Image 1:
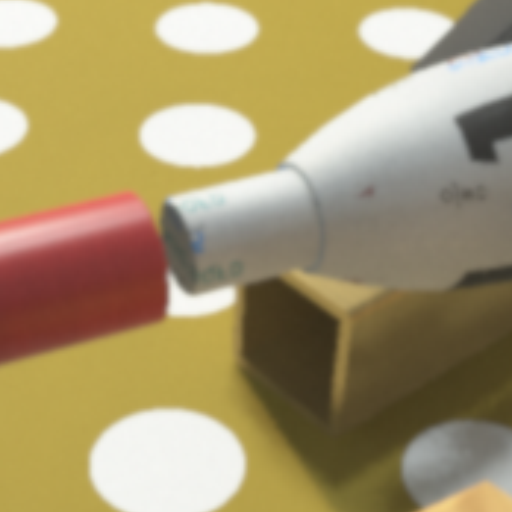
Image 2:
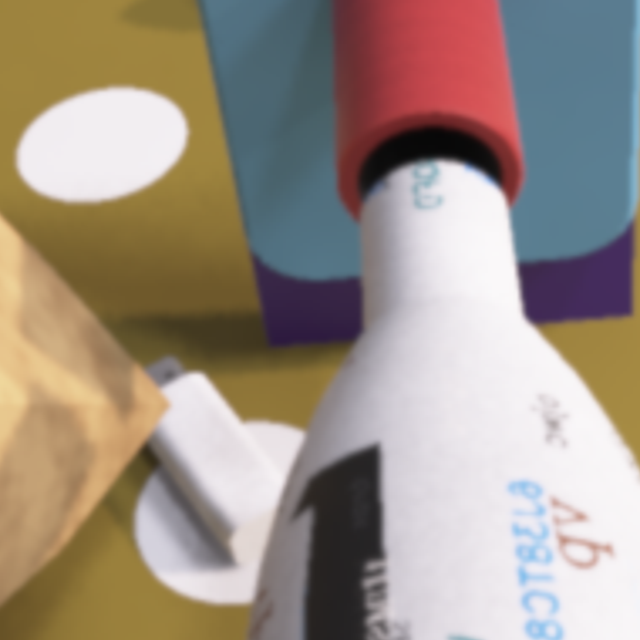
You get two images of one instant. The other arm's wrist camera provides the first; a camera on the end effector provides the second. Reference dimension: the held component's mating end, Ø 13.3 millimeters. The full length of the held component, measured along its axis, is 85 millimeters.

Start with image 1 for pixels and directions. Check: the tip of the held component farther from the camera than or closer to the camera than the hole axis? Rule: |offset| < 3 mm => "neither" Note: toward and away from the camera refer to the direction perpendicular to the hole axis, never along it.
neither
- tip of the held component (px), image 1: x=177, y=249
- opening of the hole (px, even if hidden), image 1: x=145, y=257
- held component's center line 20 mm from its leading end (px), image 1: x=313, y=214
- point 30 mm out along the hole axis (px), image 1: x=348, y=205
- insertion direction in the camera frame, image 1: [-0.92, 0.28, -0.28]
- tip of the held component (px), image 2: x=433, y=214
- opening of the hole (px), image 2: x=430, y=181
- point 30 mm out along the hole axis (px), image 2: x=453, y=434
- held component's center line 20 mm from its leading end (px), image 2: x=448, y=381
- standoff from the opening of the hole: 4.5 mm
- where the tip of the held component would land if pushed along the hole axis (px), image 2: x=430, y=181
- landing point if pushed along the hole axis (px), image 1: x=145, y=257
